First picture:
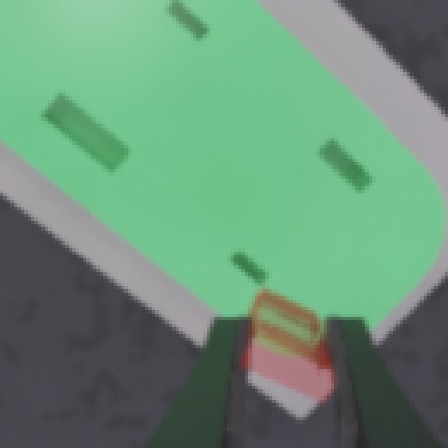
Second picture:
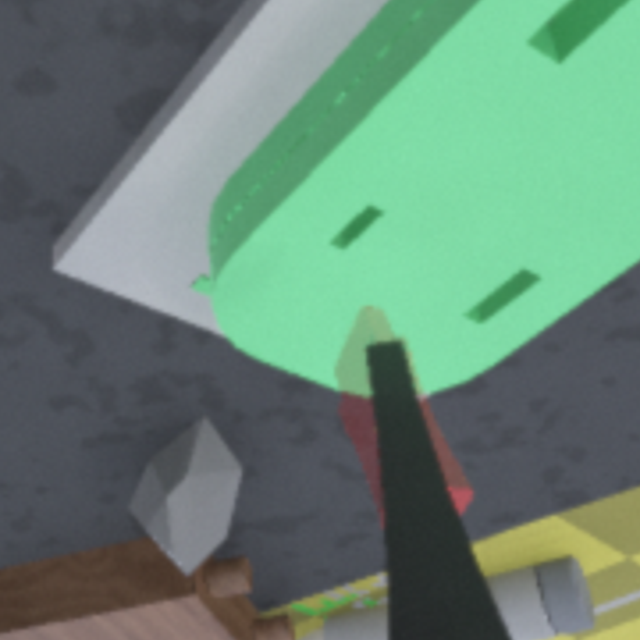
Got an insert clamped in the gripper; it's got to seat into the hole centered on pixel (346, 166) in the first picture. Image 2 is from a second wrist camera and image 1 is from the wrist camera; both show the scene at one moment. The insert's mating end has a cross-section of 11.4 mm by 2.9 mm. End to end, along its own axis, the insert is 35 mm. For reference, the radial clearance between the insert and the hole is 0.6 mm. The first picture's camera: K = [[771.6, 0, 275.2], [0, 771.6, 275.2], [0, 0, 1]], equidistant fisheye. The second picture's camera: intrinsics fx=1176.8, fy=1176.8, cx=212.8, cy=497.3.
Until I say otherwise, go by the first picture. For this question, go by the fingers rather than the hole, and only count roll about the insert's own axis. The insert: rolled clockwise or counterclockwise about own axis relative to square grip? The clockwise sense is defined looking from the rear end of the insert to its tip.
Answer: Clockwise
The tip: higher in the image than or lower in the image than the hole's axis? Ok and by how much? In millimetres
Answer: 22.3 mm lower
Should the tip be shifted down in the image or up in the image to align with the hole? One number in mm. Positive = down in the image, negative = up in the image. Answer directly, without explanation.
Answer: -22.3
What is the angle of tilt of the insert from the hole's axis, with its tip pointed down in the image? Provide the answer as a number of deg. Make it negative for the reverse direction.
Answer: 9
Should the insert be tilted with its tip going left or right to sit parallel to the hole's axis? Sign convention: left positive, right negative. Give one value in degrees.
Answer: 11
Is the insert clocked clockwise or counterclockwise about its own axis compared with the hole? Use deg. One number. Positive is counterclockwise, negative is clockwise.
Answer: 17
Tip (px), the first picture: x=286, y=305
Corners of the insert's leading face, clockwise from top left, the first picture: x=263, y=286, x=315, y=311, x=309, y=324, x=257, y=299
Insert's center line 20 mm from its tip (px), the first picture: x=288, y=339
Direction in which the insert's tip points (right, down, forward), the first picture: [0.00, -0.23, 0.97]
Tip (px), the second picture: x=356, y=338
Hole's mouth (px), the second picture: x=501, y=297
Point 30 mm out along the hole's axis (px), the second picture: x=539, y=467
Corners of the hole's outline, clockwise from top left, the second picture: x=461, y=315, x=523, y=267, x=543, y=277, x=481, y=324
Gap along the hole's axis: 15.4 mm
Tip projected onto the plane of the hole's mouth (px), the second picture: x=345, y=251
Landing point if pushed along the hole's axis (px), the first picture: x=271, y=275
